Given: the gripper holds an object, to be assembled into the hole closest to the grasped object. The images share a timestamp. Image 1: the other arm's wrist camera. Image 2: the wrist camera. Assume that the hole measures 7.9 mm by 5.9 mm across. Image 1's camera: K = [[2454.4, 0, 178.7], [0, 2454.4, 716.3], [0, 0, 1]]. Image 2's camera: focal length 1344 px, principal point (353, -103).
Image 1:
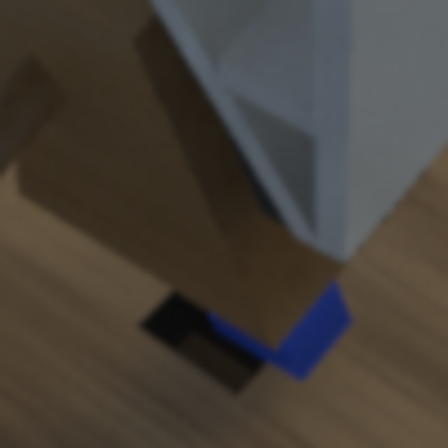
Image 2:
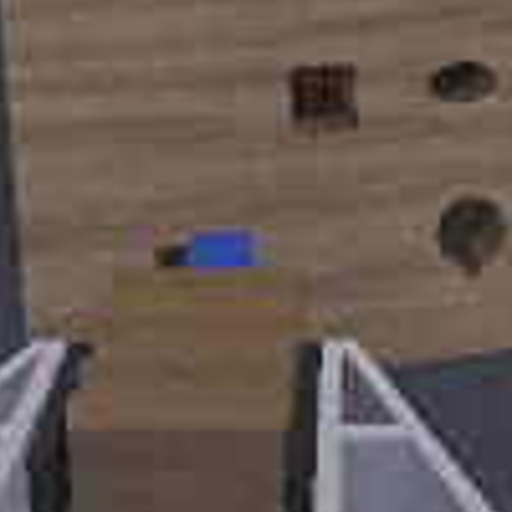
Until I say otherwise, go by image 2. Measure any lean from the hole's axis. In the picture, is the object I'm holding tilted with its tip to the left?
No
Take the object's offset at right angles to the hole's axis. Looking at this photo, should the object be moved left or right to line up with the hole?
It should be moved left.
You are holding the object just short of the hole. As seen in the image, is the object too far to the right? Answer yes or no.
Yes
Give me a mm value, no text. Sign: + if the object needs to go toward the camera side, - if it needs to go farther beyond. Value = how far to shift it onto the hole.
-1.0
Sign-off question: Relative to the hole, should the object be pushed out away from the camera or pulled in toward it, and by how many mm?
Out away from the camera, 1.0 mm
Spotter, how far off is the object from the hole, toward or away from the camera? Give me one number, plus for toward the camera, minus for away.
+1.0 mm
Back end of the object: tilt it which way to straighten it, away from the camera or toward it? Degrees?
Toward the camera, 7.2°
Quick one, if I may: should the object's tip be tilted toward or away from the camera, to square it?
Away
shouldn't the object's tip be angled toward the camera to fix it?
no
